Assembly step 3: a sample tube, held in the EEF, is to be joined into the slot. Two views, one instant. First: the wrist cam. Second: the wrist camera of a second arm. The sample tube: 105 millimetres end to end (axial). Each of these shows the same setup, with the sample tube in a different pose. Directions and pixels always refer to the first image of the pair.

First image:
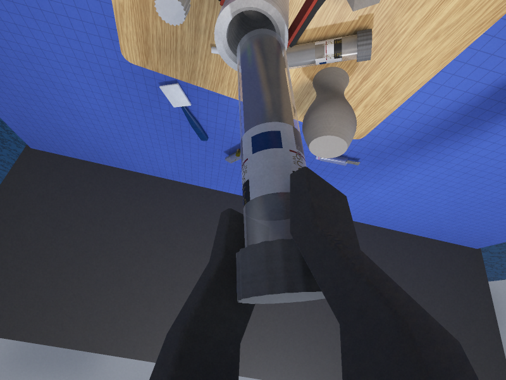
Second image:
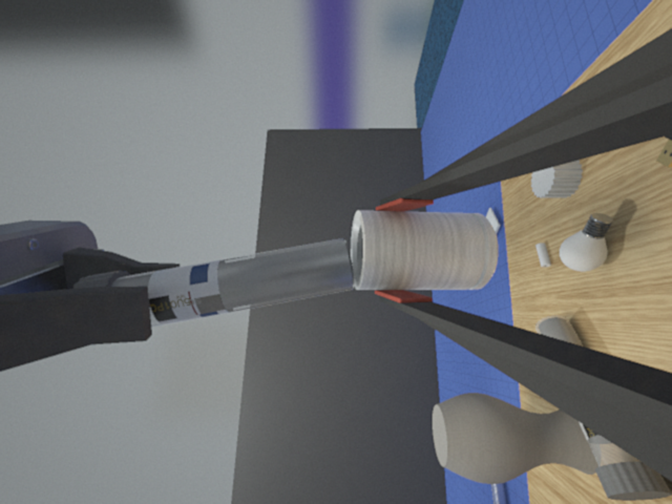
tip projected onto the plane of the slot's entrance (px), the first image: (261, 47)
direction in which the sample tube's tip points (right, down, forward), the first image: [-0.06, -0.88, 0.46]

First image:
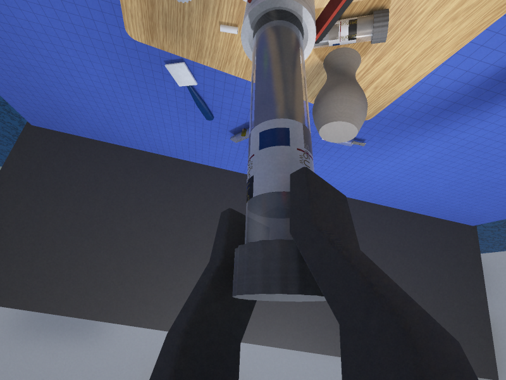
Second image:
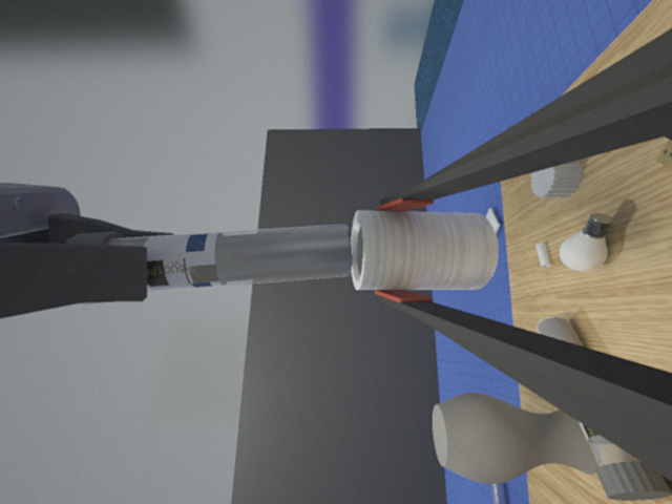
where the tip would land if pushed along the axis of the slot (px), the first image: (277, 38)
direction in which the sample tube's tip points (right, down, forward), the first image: [0.03, -0.90, 0.44]

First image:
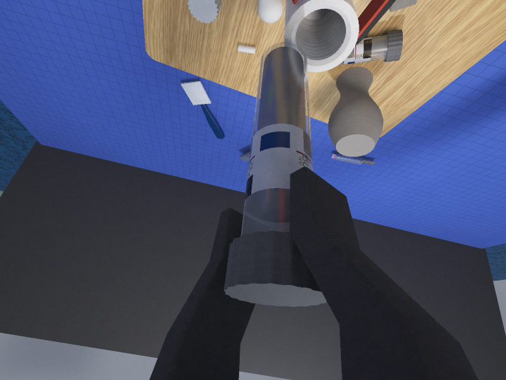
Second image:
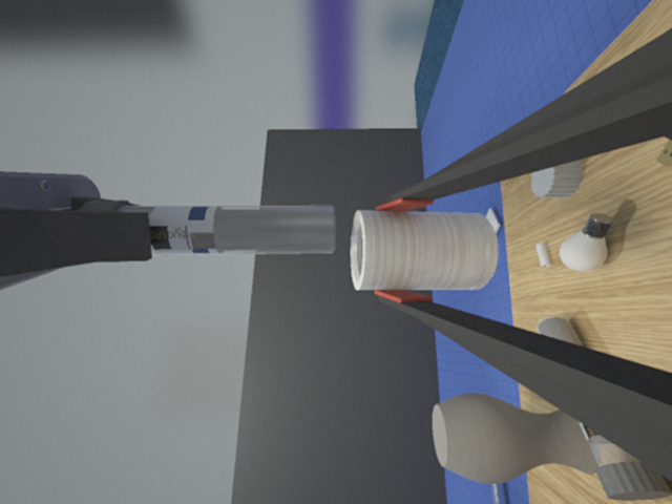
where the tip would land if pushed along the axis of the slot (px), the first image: (283, 54)
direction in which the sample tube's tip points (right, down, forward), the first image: [0.08, -0.84, 0.54]
